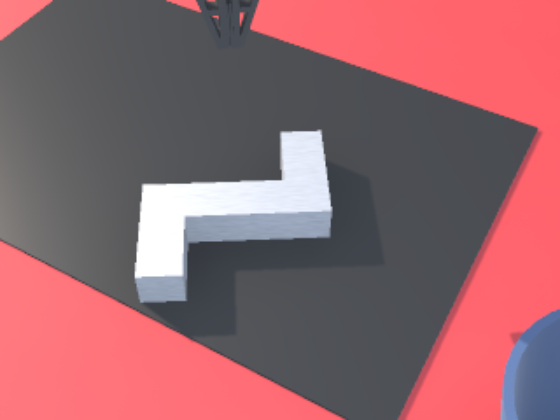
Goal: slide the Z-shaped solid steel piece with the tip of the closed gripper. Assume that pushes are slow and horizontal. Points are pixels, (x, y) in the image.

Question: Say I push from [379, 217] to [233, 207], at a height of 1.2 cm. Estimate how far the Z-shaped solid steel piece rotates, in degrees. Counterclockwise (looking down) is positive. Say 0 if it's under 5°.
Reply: 0
